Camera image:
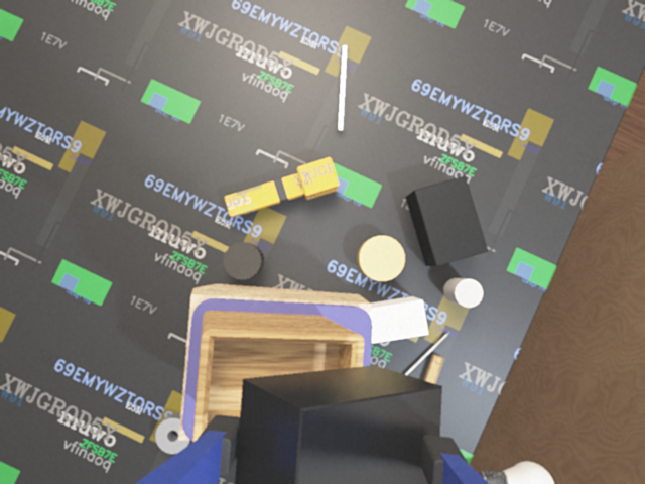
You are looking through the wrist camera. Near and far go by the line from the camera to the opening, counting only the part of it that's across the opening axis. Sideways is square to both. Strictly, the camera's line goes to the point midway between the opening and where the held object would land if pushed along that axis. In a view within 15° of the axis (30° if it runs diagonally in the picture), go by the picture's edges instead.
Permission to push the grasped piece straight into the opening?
Not yet. Swing the grasped piece's back end 18° left and 12° to the near side, pivoting on its leading end. Move the grasped piece 2 mm left and 6 mm to the near side. Then push it straight in.
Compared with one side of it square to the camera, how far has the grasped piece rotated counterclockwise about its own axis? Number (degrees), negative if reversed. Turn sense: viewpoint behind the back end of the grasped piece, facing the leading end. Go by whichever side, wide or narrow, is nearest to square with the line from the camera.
30
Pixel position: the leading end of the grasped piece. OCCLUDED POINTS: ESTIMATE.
(311, 426)
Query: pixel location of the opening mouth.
(283, 392)
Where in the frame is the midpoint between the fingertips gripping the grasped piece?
(331, 442)
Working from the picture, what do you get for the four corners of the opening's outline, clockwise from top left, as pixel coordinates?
(213, 341), (353, 344), (347, 439), (205, 443)
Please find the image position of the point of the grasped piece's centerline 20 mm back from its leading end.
(348, 447)
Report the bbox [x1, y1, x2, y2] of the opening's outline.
[205, 341, 353, 443]
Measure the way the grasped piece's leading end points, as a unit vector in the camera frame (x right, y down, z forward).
[-0.59, 0.01, 0.81]
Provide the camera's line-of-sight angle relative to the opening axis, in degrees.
20°
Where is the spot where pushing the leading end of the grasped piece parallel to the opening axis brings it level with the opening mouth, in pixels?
(295, 401)
